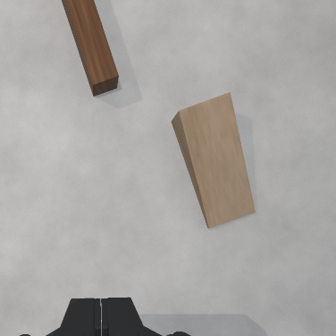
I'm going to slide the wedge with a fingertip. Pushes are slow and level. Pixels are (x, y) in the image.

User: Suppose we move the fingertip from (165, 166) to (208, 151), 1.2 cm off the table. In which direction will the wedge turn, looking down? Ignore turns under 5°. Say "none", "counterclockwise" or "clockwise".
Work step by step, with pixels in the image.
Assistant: In the image, it goes mostly right.
The center of mass is at (211, 150).
The push's line passes through the center of mass.
Pushing right, through the center of mass, slides it with almost no turn.
Answer: none
